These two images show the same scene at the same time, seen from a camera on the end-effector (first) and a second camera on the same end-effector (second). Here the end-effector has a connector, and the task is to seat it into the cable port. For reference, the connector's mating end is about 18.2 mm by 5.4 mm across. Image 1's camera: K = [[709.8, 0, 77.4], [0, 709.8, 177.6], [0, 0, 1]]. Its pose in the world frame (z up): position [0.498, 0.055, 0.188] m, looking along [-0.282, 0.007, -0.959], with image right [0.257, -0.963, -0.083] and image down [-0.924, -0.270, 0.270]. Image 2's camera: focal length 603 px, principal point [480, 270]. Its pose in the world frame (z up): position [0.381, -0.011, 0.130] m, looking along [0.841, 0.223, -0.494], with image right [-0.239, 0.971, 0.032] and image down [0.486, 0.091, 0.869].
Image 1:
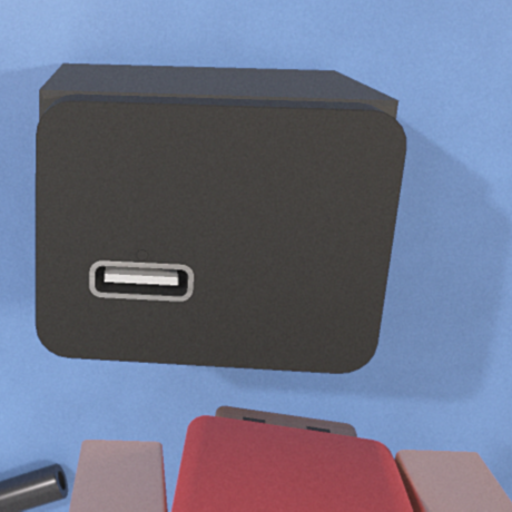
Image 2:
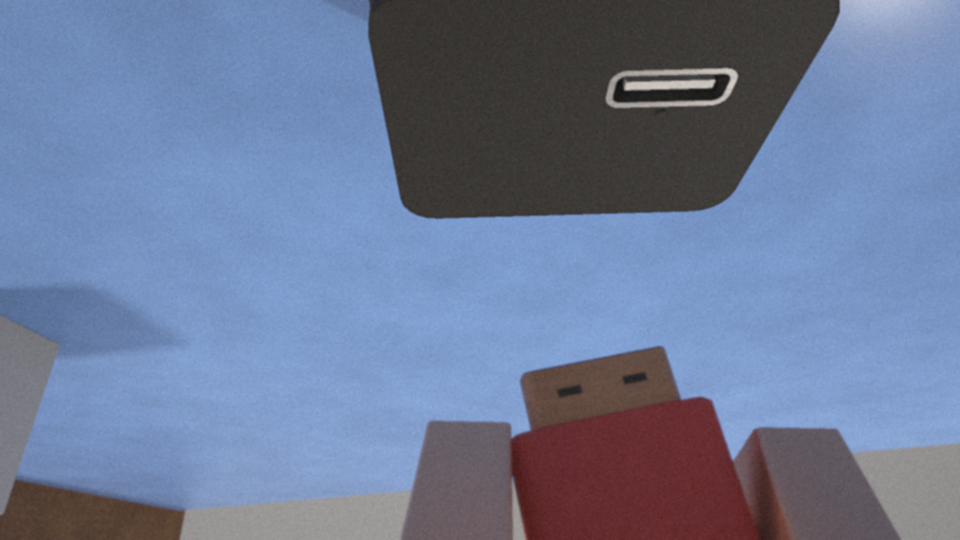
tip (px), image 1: [283, 432]
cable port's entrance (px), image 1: [141, 281]
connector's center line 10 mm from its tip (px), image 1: [286, 472]
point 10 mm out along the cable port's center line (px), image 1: [141, 303]
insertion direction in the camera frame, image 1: [0.08, -0.27, 0.96]
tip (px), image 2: [590, 363]
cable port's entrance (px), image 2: [670, 88]
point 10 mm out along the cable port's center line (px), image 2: [682, 134]
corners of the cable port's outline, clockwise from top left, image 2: [617, 76], [733, 73], [720, 100], [610, 103]
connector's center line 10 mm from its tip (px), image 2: [613, 444]
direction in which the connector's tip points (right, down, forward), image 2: [-0.19, -0.91, 0.37]
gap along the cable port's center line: 47 mm
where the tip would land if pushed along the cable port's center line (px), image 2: [555, 90]
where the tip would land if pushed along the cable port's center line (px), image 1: [237, 286]
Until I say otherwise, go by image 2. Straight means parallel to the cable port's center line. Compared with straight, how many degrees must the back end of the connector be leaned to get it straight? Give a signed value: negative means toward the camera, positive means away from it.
-9.9°
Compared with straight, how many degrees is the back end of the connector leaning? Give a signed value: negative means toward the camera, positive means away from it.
+9.9°
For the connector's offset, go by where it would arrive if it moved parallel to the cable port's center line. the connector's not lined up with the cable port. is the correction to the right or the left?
to the right
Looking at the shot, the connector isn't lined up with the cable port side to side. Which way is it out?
Left
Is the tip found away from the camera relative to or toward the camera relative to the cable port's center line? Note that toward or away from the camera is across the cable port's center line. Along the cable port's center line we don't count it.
toward
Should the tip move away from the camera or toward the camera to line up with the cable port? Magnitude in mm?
6 mm away
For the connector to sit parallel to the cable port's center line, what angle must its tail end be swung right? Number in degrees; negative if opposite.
-6.5
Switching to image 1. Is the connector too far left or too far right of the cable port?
right
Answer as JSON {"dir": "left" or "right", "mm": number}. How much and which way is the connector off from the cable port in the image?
{"dir": "right", "mm": 19}
